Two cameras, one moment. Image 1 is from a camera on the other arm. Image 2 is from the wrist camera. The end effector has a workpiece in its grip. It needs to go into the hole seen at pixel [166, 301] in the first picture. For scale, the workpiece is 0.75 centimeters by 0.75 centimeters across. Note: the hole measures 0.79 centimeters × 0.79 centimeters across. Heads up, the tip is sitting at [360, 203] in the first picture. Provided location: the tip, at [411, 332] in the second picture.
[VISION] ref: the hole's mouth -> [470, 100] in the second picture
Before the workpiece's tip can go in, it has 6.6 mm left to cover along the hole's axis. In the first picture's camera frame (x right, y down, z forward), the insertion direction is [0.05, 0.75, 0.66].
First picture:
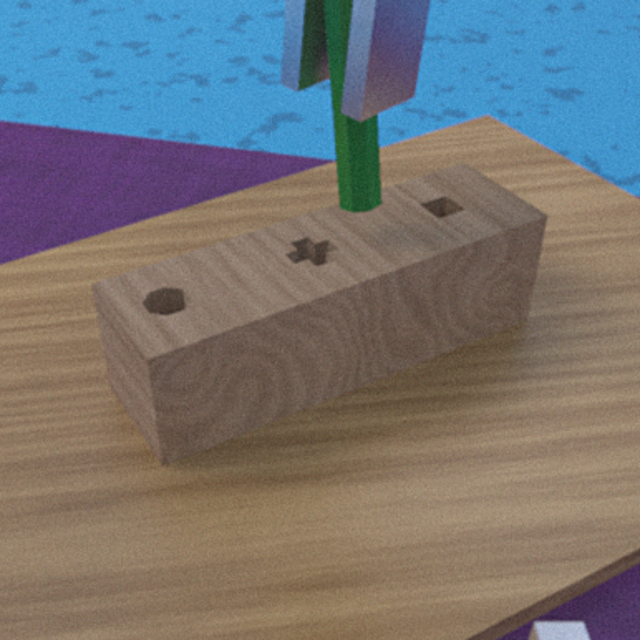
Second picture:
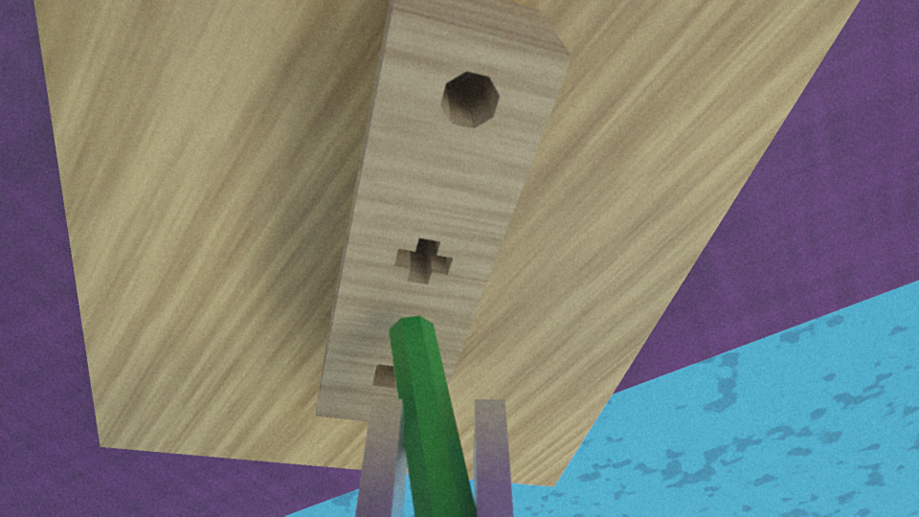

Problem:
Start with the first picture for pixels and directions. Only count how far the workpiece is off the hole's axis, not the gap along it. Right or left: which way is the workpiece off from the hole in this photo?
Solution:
It's off to the right.
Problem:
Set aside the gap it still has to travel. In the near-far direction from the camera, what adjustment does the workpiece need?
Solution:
Move it nearer the camera.
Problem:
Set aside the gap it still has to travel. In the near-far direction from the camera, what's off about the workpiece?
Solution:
It's too far from the camera.
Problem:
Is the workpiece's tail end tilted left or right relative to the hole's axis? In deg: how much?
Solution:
Left, 5.0°
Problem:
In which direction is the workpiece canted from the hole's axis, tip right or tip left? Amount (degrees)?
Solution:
Right, 5.0°
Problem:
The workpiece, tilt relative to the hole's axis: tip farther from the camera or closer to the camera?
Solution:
Closer
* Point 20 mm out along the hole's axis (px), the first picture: [153, 197]
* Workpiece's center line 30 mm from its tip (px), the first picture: [349, 32]
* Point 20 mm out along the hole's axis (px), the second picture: [485, 168]
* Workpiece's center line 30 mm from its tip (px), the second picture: [440, 491]
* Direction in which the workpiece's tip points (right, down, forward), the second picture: [-0.19, -0.59, 0.79]
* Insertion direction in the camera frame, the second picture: [-0.07, -0.60, 0.80]
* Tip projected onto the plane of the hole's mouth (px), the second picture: [411, 306]
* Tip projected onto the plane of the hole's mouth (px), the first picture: [358, 235]
